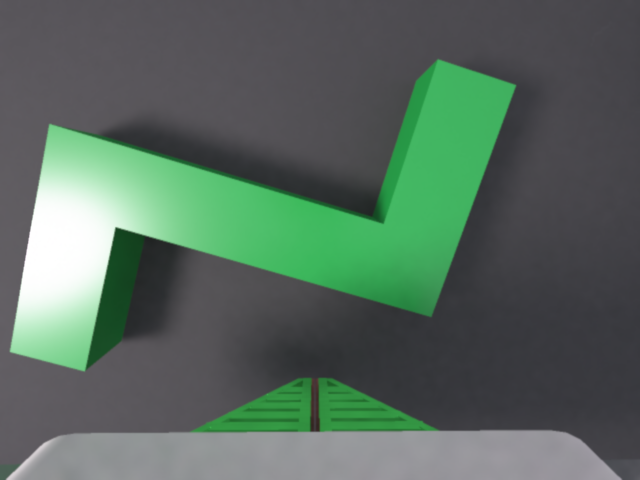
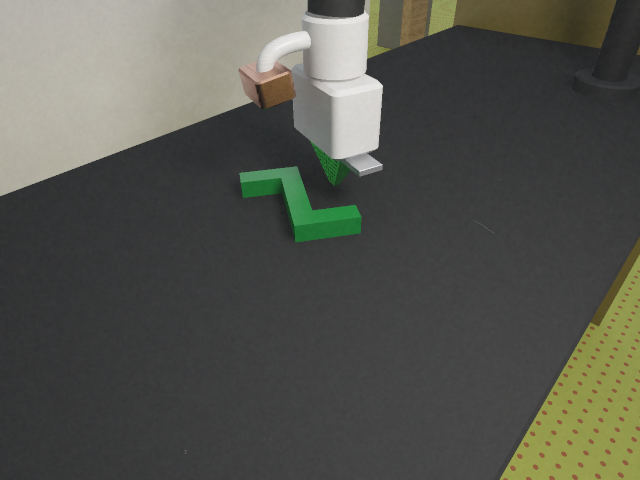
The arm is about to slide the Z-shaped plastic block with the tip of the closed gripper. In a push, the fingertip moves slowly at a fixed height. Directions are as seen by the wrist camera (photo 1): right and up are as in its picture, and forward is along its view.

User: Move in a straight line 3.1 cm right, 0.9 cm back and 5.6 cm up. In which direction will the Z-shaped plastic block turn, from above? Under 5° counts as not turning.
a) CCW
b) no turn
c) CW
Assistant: a
